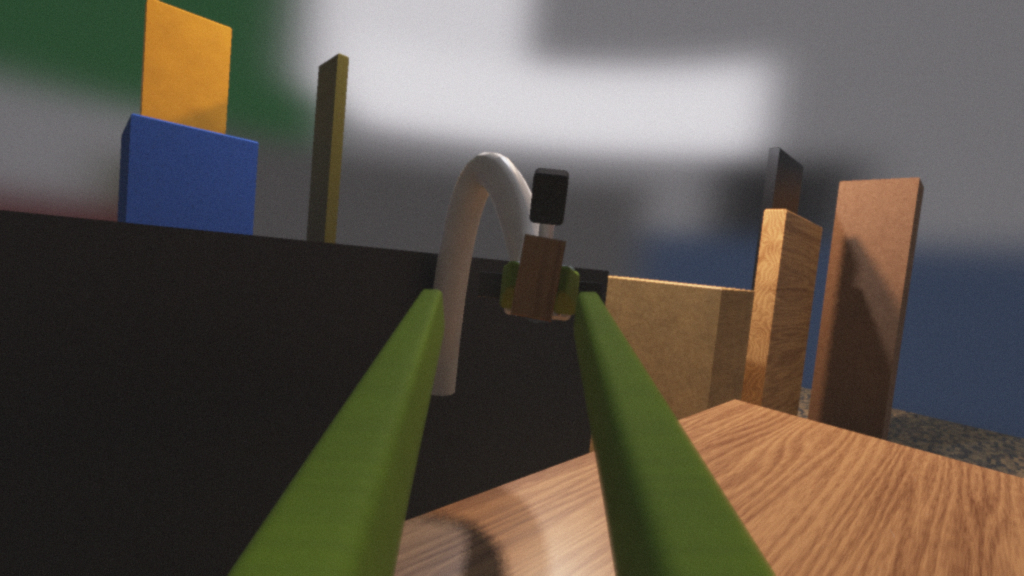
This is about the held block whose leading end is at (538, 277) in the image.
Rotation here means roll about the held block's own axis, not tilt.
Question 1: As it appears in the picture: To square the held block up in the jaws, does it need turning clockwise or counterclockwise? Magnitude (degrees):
Counterclockwise, 5°
